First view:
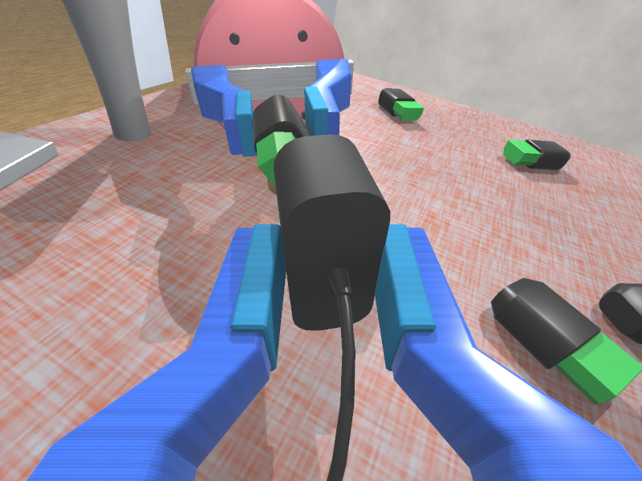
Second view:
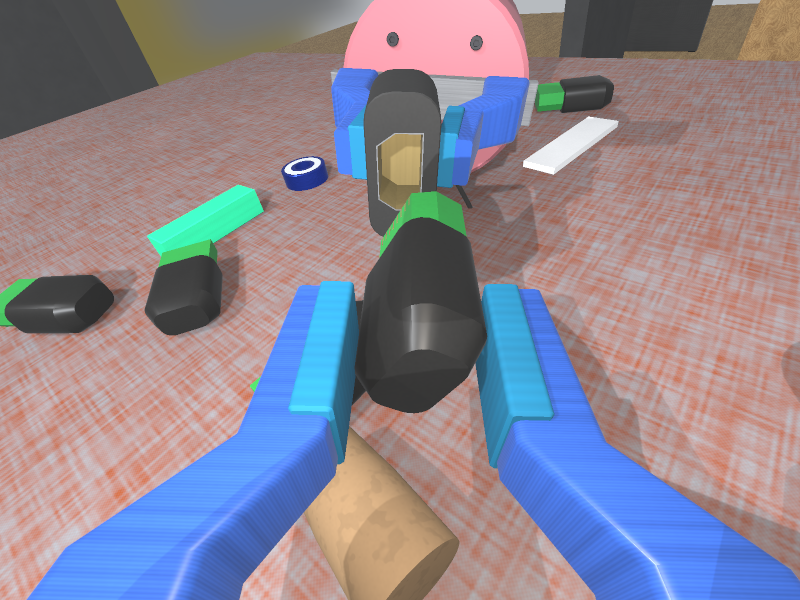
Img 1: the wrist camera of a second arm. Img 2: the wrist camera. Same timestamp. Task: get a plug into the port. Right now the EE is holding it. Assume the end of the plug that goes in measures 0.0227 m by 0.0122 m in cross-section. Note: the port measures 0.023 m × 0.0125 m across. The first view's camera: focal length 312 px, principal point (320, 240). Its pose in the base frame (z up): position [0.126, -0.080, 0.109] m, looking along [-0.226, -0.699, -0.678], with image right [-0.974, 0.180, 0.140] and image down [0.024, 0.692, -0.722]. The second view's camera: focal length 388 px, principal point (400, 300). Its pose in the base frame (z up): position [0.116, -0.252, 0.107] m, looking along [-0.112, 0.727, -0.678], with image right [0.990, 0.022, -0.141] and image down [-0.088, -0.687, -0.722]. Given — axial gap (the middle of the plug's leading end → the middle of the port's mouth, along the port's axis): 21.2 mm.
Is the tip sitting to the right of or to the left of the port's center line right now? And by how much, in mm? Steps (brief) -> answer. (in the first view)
Tip at (294, 182), port at (320, 211)
Gap along the axis ≈ 21.2 mm
Pushed straight in, it lands at (303, 225)
Its miss has a component of 19.5 px left
Scale that way ≈ 3.62 px/mm
Offset = 19.5 / 3.62 = 5.4 mm
So: Left, 5.4 mm

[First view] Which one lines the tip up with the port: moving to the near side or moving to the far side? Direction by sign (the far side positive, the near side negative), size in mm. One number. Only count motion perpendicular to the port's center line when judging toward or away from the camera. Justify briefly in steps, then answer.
The first view: tip at (294, 182), port at (320, 211)
The second view: tip at (416, 227), port at (399, 174)
Let g be the gap along the axis, d the offset away from the first view's camera, and s the offset to the right in the first view
s ≈ -5.4 mm
In the first view it looks 11.2 mm out along the axis: 0.64 g - 0.76 d - 0.04 s = 11.2
In the second view it looks 12.9 mm out along the axis: 0.43 g + 0.89 d - 0.11 s = 12.9
Solving: g = 21.3 mm, d = 3.5 mm
So: -3.5

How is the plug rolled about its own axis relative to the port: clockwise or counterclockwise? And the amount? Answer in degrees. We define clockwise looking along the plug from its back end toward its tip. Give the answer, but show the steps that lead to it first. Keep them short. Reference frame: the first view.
Across its tip, its midline runs from (278, 191) to (310, 173)
Matched to the port, that would run from (275, 184) to (312, 180)
So it's rolled about 29° clockwise
So: Clockwise, 29 deg

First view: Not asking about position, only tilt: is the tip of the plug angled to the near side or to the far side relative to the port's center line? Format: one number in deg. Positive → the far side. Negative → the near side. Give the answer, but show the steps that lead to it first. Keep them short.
Tip at (294, 182)
30 mm back along its center line: (285, 140)
If it were straight, that would be at (285, 140)
The difference has a component of 0.6 px to the far side
At about 2.38 px/mm, that's 0.6 / 2.38 = 0.3 mm
Its back end leans asin(0.3 / 30) = 1° that way, so its tip points to the near side
So: -1
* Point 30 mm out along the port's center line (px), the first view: (304, 156)
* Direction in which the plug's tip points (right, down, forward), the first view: [0.18, 0.68, -0.71]
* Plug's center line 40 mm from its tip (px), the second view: (417, 348)
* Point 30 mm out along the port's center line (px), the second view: (397, 232)
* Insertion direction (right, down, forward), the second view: [0.02, -0.69, 0.72]
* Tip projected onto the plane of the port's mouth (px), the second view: (415, 188)

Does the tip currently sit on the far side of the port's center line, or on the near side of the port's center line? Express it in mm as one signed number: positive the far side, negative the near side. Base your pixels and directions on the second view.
4.3

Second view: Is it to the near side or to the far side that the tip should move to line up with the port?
Near side

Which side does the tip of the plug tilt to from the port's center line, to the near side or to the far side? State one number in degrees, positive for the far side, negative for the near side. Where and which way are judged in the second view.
0

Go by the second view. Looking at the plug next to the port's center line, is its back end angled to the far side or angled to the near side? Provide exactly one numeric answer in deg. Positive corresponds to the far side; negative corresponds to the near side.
0

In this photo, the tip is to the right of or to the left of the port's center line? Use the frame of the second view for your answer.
Right

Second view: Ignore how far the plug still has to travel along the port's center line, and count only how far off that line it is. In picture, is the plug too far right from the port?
Yes
